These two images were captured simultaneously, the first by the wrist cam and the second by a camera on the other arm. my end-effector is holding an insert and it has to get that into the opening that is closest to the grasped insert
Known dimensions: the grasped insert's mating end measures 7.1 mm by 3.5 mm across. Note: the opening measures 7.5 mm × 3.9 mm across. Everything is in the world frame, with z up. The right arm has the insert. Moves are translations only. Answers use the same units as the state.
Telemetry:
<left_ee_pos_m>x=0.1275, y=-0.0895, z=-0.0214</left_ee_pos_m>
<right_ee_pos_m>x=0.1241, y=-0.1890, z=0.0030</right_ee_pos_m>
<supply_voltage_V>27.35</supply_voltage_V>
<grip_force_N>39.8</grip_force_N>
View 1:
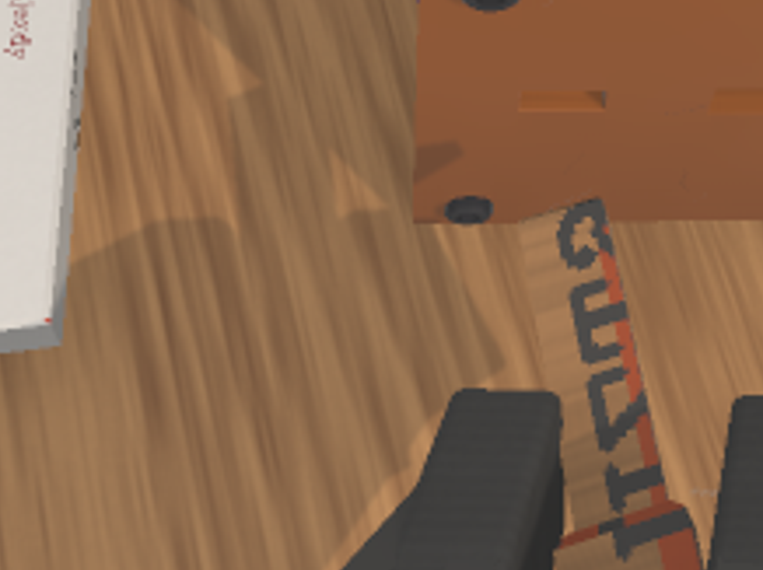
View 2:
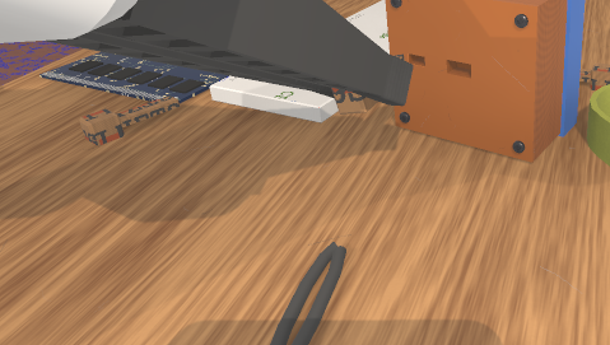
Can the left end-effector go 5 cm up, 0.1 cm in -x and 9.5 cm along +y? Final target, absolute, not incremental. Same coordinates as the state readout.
x=0.1265, y=0.0055, z=0.0286
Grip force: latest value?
39.8 N
